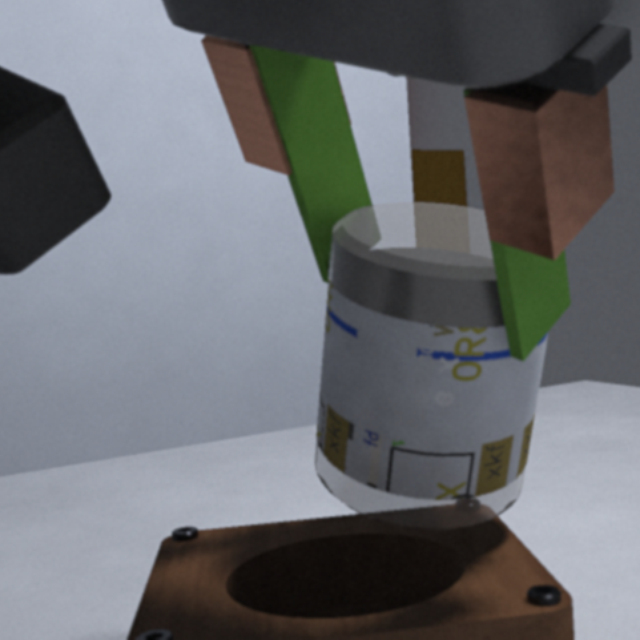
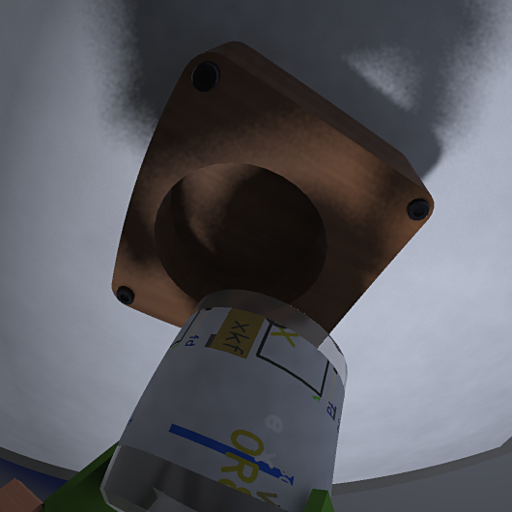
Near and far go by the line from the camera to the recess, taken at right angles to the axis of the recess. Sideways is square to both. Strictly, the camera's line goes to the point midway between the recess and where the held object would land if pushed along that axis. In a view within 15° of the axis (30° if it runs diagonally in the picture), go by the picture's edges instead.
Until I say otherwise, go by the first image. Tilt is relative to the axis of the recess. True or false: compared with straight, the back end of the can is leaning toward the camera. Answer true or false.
true
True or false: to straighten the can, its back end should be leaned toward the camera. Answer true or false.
false
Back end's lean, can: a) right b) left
a
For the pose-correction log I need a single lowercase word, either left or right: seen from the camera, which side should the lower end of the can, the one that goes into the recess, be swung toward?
right
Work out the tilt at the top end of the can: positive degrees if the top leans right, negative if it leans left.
+8°
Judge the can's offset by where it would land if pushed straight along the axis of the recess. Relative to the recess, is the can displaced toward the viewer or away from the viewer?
Away from the viewer
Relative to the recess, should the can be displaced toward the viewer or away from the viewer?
Toward the viewer
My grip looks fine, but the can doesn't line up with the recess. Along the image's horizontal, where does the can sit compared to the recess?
To the right of it.
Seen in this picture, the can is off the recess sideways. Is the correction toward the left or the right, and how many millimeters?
Toward the left, 17.0 mm
